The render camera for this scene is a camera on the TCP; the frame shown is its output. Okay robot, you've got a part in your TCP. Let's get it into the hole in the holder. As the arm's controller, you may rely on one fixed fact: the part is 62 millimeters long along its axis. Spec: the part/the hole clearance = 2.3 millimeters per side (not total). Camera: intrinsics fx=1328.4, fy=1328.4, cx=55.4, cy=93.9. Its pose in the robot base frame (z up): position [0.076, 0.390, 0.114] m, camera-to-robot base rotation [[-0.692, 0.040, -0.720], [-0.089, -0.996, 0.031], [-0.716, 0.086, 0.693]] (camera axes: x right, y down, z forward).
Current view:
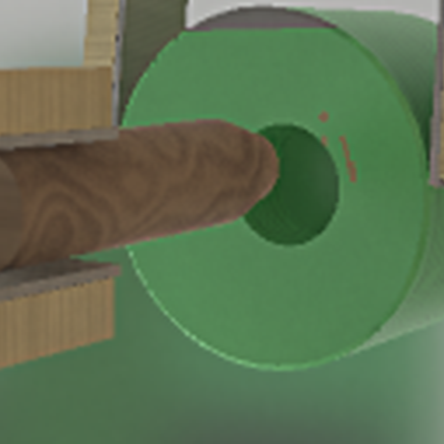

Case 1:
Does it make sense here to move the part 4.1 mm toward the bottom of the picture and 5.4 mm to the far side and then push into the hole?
No. Swing the part's rear end 2 deg to the near side, pivoting on its tip. Then make that move, and guide it straight in.
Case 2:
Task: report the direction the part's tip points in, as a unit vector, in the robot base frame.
[-1.00, 0.02, 0.02]
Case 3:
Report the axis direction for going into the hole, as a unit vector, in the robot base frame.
[-1.00, -0.01, 0.06]
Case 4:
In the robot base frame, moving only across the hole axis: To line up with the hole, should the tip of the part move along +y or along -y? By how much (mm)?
-y, 4.5 mm
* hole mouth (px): (284, 184)
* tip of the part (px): (250, 165)
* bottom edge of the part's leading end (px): (255, 197)
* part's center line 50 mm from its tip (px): (40, 200)
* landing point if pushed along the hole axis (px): (307, 157)
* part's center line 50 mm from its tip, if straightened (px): (50, 191)
